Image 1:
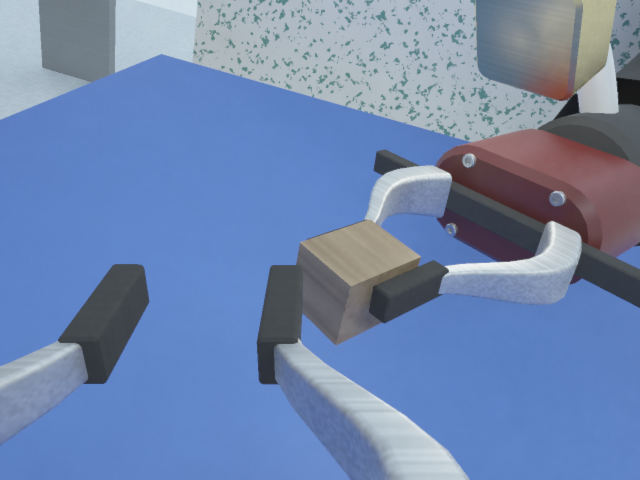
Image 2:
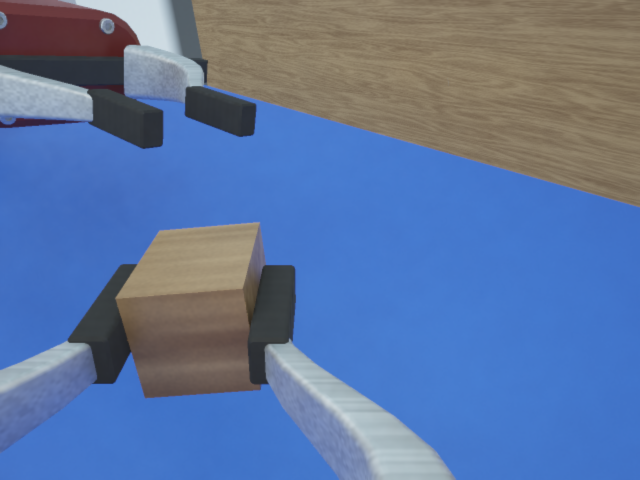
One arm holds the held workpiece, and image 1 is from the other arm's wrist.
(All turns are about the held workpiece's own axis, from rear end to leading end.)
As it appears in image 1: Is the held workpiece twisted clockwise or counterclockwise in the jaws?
Clockwise

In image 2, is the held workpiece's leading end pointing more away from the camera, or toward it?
Away

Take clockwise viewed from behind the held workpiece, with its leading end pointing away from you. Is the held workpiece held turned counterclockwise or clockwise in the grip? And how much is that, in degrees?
Counterclockwise, 5 degrees
